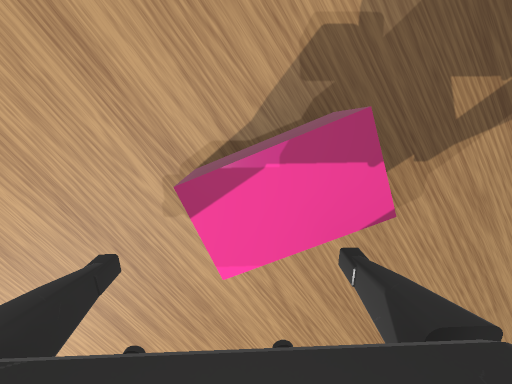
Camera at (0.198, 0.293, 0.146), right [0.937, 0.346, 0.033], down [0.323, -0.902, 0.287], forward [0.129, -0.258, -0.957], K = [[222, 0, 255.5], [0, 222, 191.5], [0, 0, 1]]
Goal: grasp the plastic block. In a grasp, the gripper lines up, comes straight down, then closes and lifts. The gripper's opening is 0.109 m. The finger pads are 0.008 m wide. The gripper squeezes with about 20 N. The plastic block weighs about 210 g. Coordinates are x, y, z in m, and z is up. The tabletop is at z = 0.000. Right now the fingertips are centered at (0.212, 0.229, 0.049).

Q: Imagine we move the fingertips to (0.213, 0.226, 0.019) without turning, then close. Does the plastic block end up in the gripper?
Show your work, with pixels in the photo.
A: Open fingertips: (148, 239) and (320, 234)
Their height above the table: 0.019 m
Way in: clear.
The fingers overlap it by 0.026 m from their tips.
They meet a corner or a slope.
That's too steep for friction to hold.
Answer: No

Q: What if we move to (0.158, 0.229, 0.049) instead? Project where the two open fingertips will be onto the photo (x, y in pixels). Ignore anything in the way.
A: (3, 230) and (238, 224)

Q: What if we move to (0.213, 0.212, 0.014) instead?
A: (146, 253) and (309, 249)

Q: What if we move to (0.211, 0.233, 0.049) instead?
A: (121, 256) and (341, 250)
